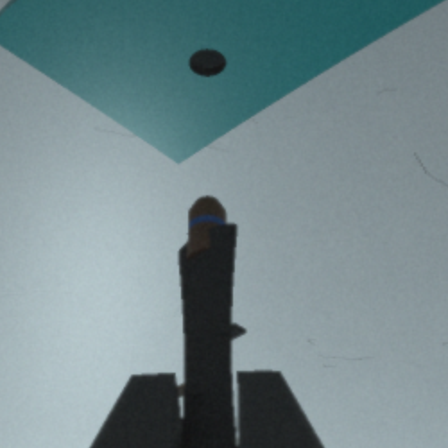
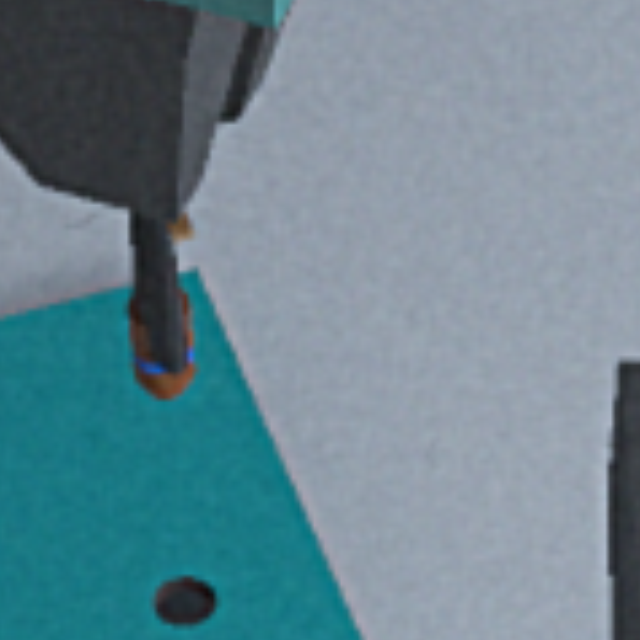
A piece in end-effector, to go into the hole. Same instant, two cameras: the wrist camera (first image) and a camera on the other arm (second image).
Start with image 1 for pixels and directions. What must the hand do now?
It's lined up and straight, so slide it straight in.
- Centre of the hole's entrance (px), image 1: (207, 62)
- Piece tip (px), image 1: (207, 203)
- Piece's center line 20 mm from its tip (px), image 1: (207, 336)
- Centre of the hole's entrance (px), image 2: (185, 601)
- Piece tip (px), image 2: (165, 385)
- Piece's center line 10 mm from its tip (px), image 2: (157, 297)
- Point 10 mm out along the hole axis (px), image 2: (178, 527)
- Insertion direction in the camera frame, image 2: [0.00, 0.63, 0.78]
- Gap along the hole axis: 27.6 mm
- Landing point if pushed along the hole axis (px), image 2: (185, 601)
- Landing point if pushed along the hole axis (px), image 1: (207, 62)
